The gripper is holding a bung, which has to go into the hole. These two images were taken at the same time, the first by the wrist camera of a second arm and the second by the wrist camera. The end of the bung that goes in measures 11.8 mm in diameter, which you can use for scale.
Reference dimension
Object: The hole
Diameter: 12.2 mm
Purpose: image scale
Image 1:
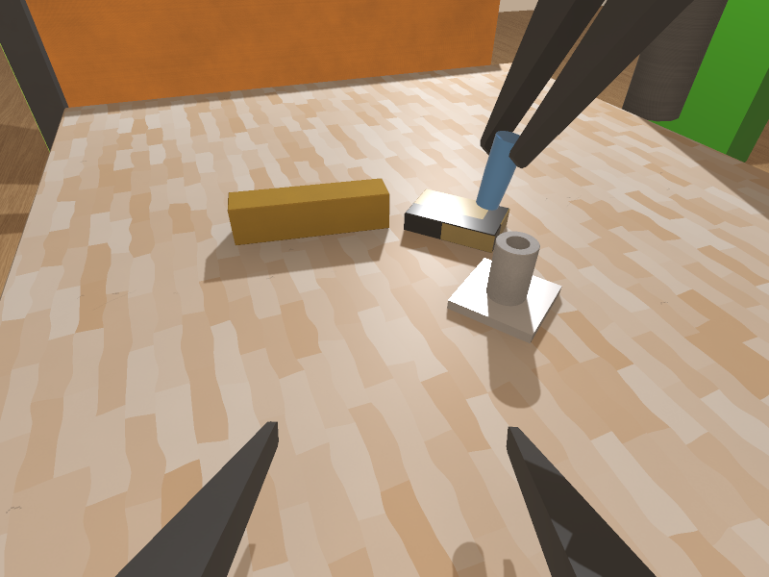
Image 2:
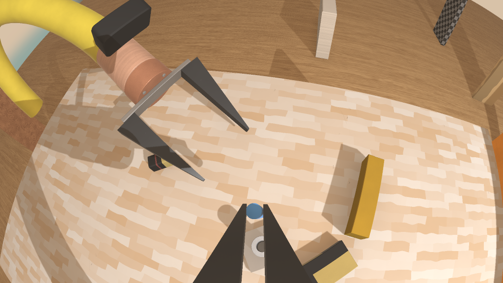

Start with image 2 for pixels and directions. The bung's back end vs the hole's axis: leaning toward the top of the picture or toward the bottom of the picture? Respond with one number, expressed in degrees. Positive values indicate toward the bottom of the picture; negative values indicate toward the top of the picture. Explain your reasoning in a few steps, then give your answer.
Tip at (259, 212)
30 mm back along its center line: (253, 211)
If it were straight, that would be at (257, 206)
The difference has a component of 4.7 px toward the bottom of the picture
At about 1.26 px/mm, that's 4.7 / 1.26 = 3.7 mm
Its back end leans asin(3.7 / 30) = 7° that way, so its tip points toward the top of the picture
=> 7

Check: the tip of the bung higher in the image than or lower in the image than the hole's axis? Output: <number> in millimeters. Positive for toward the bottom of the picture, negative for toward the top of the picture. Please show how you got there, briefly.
Tip at (259, 212), hole at (262, 246)
Gap along the axis ≈ 31.8 mm
Pushed straight in, it lands at (261, 218)
Its miss has a component of 28.3 px toward the top of the picture
Scale that way ≈ 0.96 px/mm
Offset = 28.3 / 0.96 = 29.5 mm
=> -29.5

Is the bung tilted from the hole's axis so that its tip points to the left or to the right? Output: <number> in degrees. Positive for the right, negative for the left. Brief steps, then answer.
Tip at (259, 212)
30 mm back along its center line: (253, 211)
If it were straight, that would be at (257, 206)
The difference has a component of 4.1 px to the left
At about 1.3 px/mm, that's 4.1 / 1.3 = 3.2 mm
Its back end leans asin(3.2 / 30) = 6° that way, so its tip points to the right
=> 6
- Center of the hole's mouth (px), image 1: (517, 242)
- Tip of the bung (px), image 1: (487, 204)
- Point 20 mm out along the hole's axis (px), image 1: (526, 207)
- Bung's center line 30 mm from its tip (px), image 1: (510, 138)
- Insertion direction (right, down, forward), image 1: [-0.01, 0.77, 0.64]
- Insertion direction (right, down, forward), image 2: [0.09, 0.47, 0.88]
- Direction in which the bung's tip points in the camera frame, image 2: [0.19, 0.35, 0.92]
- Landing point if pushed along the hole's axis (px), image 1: (476, 262)

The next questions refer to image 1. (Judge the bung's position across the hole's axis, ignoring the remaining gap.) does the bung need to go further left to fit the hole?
no
